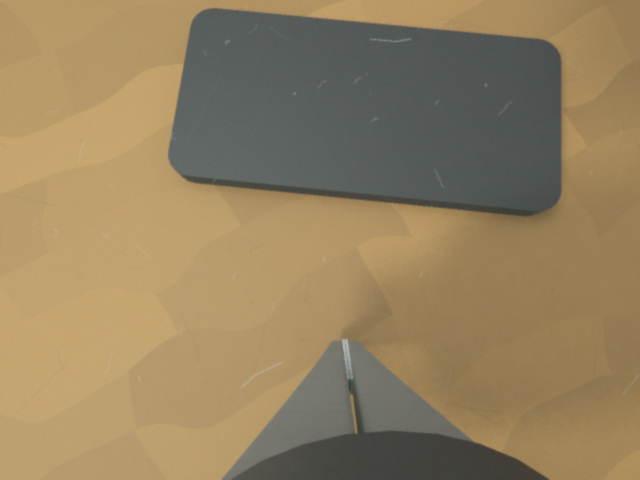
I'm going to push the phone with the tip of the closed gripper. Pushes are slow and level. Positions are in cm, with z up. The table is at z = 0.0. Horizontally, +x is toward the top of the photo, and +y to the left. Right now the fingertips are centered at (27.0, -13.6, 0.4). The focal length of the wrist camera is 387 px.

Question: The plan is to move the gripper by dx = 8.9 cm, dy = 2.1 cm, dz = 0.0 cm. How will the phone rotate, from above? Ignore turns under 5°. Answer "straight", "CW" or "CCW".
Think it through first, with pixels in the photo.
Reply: The push goes from (344, 346) to (287, 109).
In the photo, it goes mostly up.
The center of mass is at (367, 110).
The push's line passes left of the center of mass.
Pushing up, left of the center of mass, turns it clockwise.
Answer: CW
